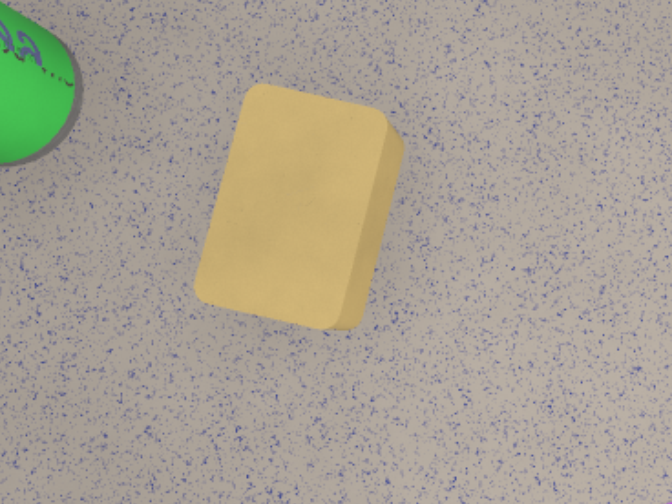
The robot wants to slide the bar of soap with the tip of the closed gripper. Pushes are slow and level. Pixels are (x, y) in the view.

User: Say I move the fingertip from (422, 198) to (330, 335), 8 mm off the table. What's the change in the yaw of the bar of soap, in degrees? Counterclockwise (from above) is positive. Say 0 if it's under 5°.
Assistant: -11
